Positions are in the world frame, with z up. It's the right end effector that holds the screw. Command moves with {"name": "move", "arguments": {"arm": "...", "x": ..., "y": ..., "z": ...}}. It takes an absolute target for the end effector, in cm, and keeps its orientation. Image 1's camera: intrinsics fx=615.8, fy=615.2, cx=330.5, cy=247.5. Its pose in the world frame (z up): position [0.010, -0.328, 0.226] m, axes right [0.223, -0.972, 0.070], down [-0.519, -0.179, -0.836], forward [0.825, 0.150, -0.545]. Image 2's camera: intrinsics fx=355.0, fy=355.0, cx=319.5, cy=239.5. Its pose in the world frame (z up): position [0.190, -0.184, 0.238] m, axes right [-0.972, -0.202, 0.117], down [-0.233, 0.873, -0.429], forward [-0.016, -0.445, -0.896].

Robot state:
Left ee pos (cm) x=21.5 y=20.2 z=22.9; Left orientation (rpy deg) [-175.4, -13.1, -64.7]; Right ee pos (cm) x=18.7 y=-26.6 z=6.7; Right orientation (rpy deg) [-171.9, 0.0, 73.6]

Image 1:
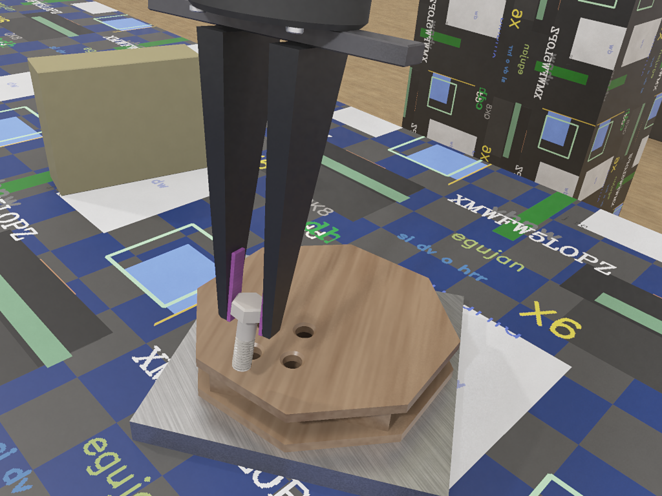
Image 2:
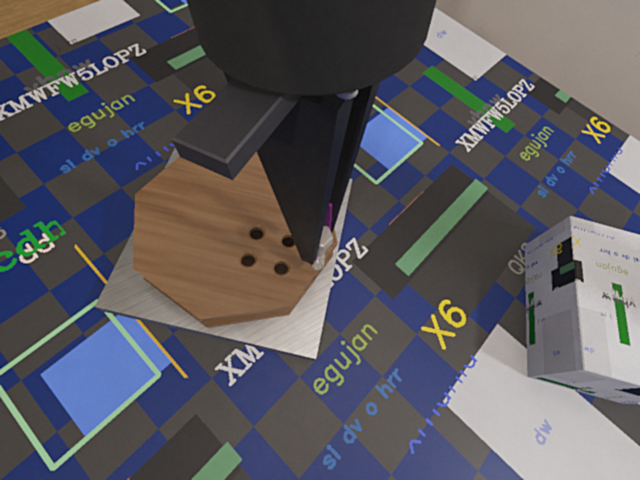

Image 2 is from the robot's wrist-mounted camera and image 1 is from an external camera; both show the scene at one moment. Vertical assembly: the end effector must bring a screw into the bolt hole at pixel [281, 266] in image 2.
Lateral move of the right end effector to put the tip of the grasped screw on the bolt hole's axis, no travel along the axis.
{"name": "move", "arguments": {"arm": "right", "x": 20.8, "y": -26.3, "z": 6.7}}
